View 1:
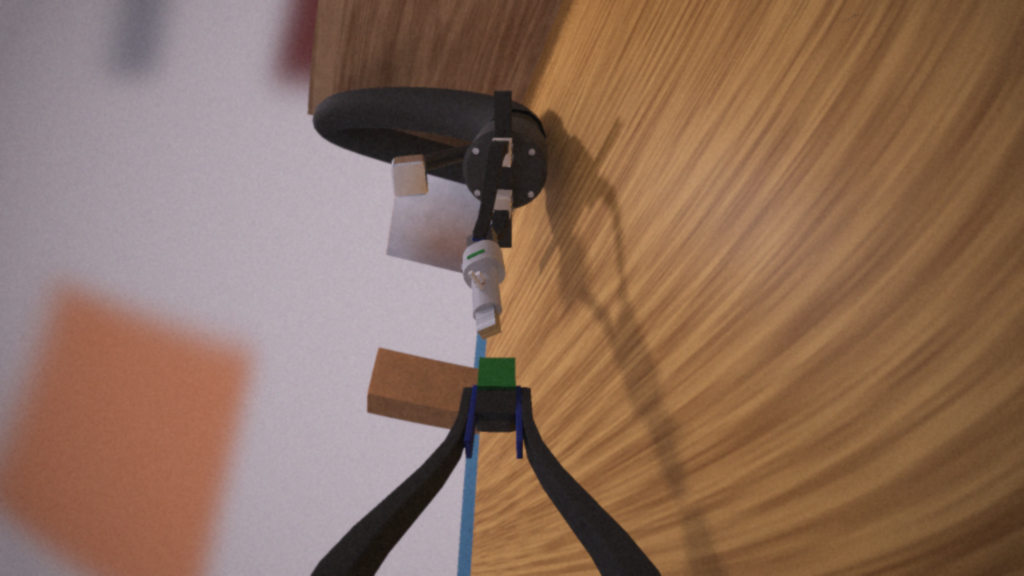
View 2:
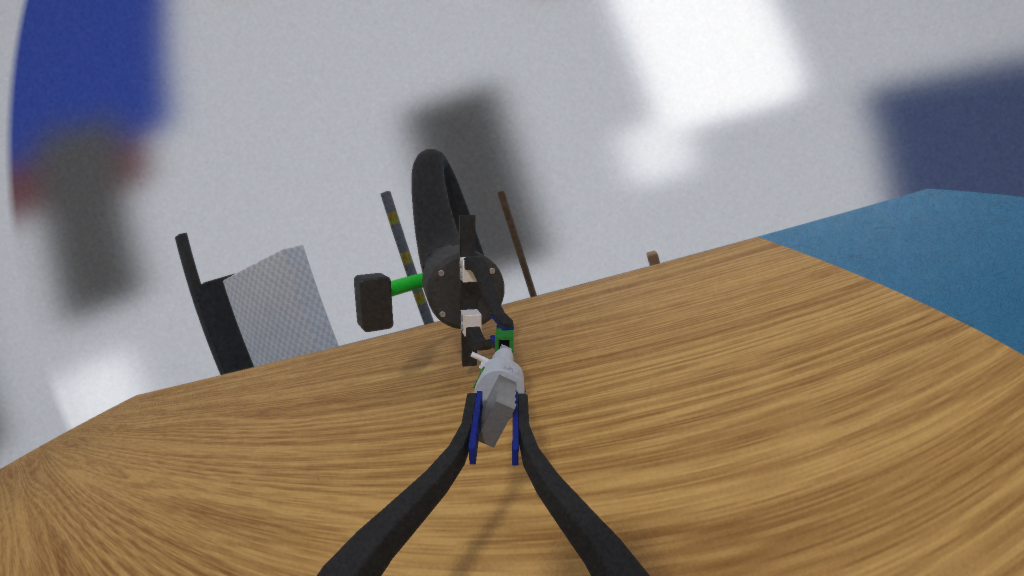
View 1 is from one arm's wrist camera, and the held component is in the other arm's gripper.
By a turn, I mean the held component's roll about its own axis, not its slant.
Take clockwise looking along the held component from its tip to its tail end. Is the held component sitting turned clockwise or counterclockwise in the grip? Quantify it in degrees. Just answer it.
25° counterclockwise
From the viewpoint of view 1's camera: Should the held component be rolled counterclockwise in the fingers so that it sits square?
no
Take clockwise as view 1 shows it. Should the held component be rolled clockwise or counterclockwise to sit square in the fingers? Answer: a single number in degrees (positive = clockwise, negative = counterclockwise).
+25
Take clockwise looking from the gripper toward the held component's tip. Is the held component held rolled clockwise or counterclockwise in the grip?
clockwise
